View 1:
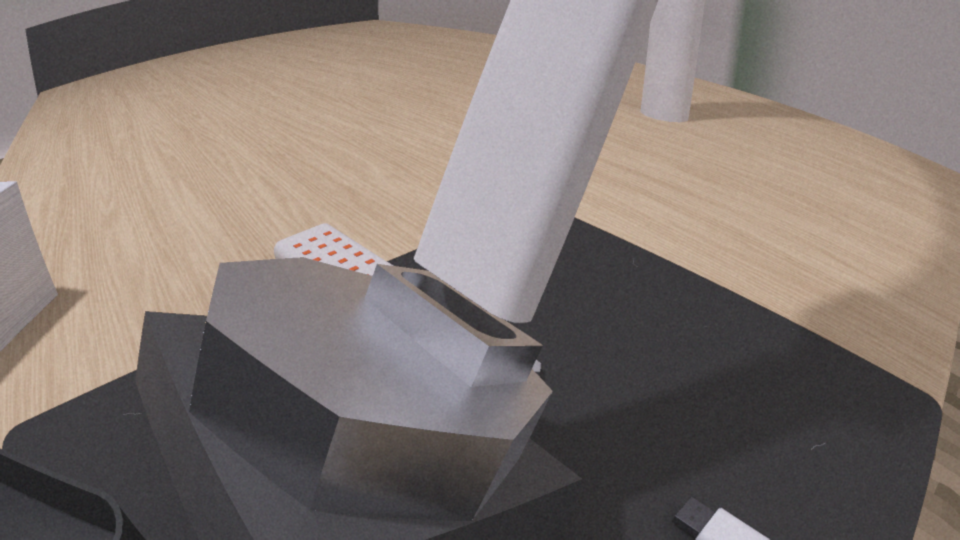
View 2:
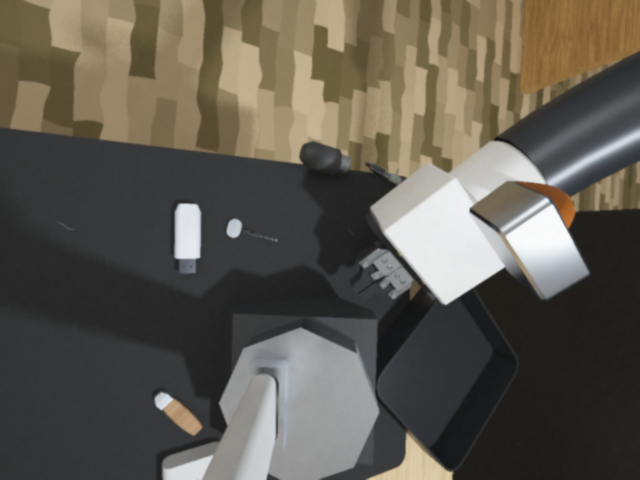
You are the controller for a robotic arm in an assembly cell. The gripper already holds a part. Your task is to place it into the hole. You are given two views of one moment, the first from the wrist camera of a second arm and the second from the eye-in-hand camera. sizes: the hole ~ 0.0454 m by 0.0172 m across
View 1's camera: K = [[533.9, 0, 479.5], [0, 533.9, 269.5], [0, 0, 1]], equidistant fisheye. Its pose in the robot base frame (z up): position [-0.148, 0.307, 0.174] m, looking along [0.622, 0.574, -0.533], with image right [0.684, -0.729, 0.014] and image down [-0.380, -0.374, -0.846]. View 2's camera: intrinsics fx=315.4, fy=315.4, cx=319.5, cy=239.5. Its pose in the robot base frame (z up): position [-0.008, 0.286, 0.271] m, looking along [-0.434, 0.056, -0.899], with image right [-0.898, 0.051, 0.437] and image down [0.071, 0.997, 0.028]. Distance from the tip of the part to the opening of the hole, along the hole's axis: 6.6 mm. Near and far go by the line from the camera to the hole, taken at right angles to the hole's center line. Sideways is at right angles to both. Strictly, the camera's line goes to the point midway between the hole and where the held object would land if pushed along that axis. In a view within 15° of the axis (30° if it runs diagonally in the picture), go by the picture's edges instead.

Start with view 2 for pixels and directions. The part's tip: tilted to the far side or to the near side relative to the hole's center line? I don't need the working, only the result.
far side
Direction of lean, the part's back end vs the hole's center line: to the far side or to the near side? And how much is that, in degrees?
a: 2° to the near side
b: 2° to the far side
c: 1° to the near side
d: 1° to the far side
a
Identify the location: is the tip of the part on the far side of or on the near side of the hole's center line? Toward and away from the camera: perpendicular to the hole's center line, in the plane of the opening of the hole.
near side
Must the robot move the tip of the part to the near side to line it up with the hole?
no
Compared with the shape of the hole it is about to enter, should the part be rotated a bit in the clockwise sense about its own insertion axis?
Yes
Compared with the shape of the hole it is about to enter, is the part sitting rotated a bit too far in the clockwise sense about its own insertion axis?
No
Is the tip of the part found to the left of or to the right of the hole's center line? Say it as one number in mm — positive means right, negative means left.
-1.0
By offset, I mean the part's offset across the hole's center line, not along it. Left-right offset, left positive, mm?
1.0 mm
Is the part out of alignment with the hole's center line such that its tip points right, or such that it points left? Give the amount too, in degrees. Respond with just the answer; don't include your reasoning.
left, 2°
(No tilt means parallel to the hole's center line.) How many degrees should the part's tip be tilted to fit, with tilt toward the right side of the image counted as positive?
2°
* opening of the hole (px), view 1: (455, 302)
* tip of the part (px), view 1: (469, 287)
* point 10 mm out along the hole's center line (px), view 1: (467, 273)
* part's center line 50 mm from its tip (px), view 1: (531, 128)
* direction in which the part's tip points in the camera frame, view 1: [-0.35, 0.90, 0.24]
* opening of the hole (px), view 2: (264, 408)
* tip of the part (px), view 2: (262, 410)
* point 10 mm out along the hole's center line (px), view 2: (261, 417)
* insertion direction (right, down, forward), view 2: [0.05, -0.02, 1.00]
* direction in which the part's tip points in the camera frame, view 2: [0.00, 0.00, 1.00]
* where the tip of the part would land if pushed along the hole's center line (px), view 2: (264, 404)
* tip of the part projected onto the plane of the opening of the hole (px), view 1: (461, 306)
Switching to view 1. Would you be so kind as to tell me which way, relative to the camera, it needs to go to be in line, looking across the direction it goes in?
Away from the camera
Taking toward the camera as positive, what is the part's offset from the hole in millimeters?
1.7 mm
